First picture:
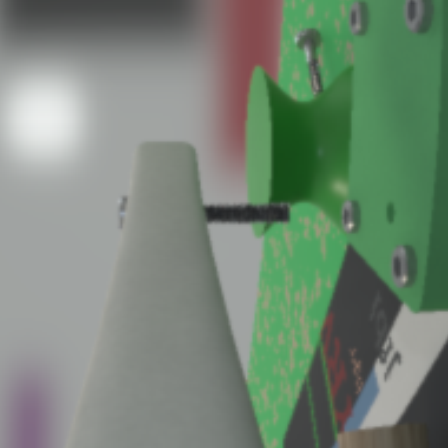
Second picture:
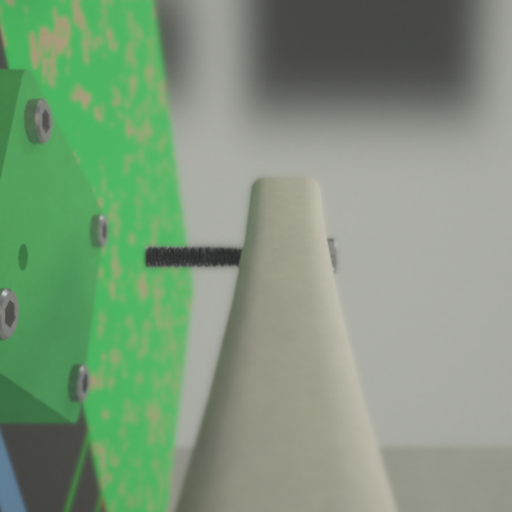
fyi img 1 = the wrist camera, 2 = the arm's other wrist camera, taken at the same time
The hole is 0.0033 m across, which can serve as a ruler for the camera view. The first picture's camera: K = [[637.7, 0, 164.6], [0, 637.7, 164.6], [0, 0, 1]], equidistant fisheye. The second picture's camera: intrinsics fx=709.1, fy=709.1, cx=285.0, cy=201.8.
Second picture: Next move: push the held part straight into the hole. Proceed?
Yes. It's lined up and straight, so slide it straight in.
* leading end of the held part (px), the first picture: (288,213)
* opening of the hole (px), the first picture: (390,212)
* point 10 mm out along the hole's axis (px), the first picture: (324,213)
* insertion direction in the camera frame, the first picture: [1.00, 0.00, 0.00]
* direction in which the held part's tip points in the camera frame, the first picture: [1.00, 0.00, 0.00]
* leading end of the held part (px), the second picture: (146,256)
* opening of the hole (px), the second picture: (23,257)
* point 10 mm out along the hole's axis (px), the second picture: (103,257)
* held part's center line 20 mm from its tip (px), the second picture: (306,256)
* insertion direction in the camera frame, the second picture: [-1.00, 0.00, 0.00]
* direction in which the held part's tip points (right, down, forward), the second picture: [-1.00, 0.00, 0.00]
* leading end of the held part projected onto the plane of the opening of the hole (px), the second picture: (23,256)
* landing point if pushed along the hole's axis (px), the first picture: (390,211)
